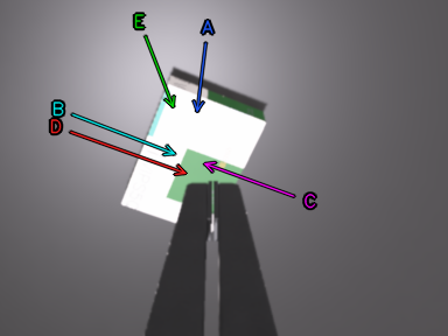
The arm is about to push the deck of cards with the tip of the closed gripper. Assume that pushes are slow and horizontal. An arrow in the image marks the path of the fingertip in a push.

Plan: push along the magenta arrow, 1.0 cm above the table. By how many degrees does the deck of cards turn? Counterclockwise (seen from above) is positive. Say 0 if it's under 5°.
0
